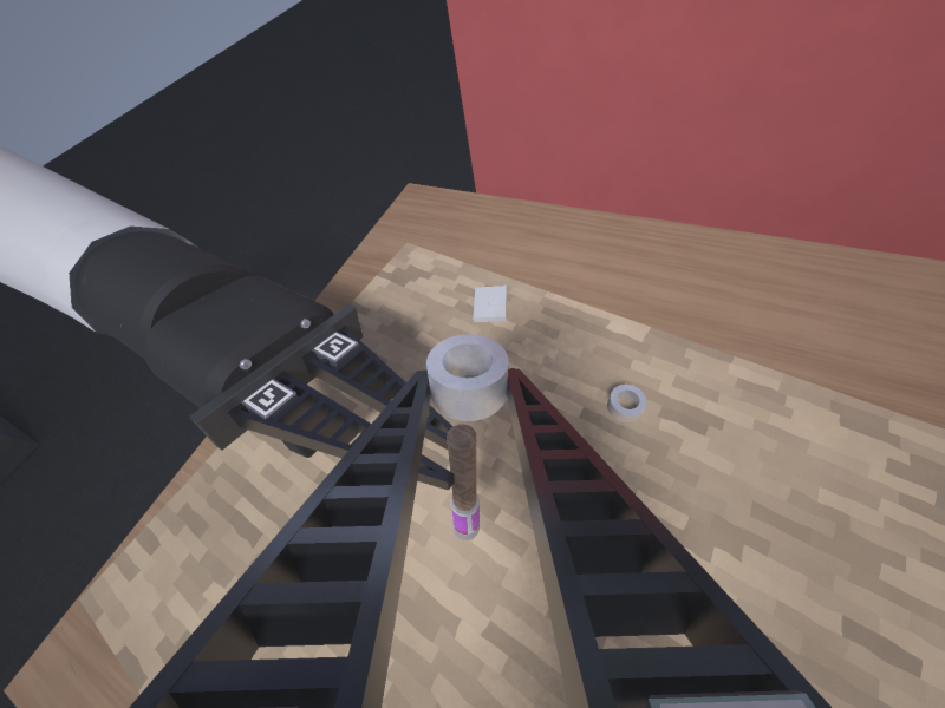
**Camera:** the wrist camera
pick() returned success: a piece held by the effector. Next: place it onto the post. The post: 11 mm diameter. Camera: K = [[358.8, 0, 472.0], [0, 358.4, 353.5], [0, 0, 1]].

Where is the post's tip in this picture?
(461, 433)
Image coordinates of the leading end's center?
(468, 391)
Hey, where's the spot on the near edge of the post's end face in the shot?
(461, 441)
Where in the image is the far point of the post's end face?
(461, 425)
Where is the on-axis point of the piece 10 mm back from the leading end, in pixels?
(467, 369)
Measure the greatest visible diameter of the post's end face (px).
19
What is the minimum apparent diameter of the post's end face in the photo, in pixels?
16
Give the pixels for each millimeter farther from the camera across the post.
2.3
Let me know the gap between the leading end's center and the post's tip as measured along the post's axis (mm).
22.5
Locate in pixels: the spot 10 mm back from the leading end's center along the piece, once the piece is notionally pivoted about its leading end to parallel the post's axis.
(468, 370)
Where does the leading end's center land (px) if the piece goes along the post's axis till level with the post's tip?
(469, 431)
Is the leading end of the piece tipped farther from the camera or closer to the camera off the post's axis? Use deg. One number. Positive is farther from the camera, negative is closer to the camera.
-2
